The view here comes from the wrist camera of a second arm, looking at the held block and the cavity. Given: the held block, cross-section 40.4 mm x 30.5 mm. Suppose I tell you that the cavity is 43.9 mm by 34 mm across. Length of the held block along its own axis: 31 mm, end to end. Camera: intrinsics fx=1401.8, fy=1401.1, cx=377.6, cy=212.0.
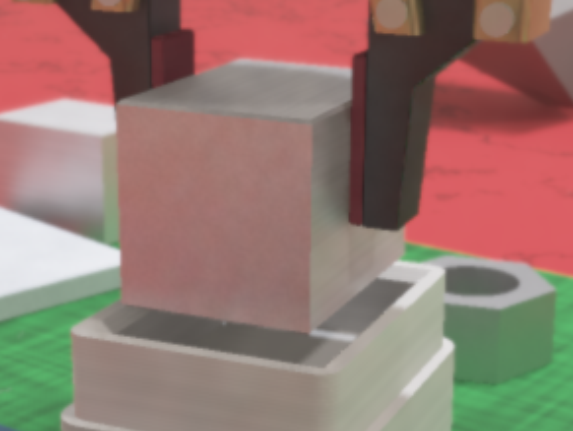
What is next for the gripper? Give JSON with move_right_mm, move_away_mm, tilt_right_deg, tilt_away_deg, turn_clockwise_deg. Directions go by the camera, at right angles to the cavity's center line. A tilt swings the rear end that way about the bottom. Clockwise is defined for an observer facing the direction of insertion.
{"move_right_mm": -0.1, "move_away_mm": 0.0, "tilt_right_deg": 0, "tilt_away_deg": 0, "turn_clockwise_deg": 0}
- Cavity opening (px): (270, 297)
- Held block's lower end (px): (271, 281)
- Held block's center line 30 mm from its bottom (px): (271, 95)
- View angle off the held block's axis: 71°
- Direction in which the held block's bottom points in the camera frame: [-0.02, 0.96, 0.28]
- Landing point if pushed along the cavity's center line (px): (271, 297)
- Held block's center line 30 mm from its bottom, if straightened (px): (271, 95)
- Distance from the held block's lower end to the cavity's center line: 0 mm
